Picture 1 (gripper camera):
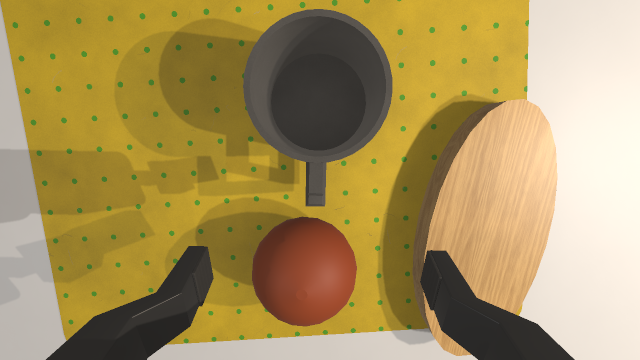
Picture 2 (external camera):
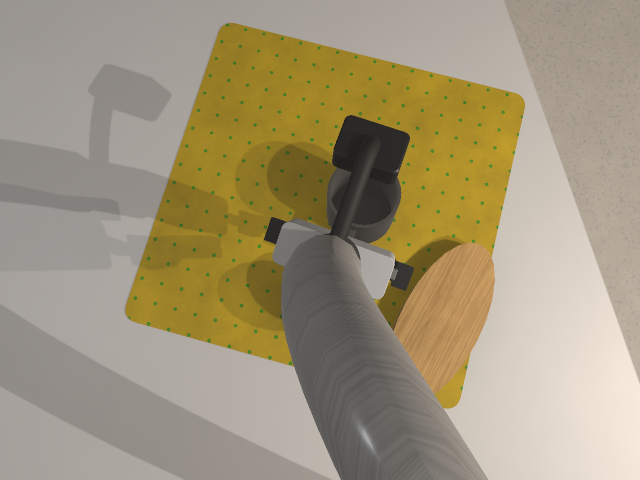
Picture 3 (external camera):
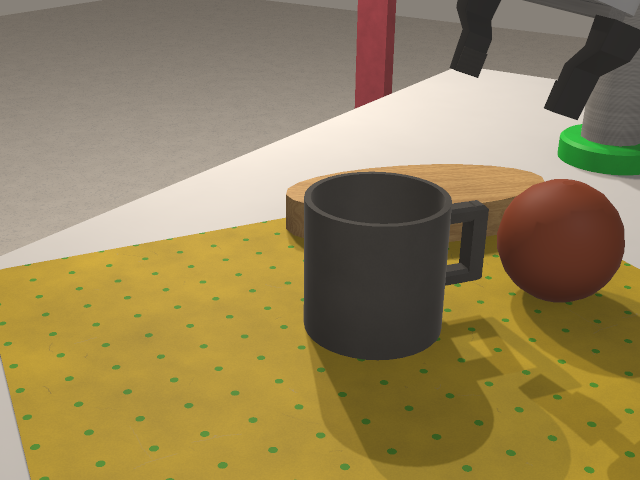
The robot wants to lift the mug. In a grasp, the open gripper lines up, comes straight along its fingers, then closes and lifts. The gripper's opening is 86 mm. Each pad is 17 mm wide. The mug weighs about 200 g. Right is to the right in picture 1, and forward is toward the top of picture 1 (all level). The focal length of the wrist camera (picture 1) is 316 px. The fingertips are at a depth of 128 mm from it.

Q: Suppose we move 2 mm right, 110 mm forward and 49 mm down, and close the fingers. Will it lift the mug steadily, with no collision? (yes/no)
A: no

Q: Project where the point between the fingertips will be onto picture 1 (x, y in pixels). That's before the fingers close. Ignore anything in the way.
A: (321, 20)

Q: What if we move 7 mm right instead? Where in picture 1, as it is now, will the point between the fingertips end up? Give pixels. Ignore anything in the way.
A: (334, 264)

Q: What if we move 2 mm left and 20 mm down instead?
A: (314, 247)

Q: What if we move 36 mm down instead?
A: (317, 236)
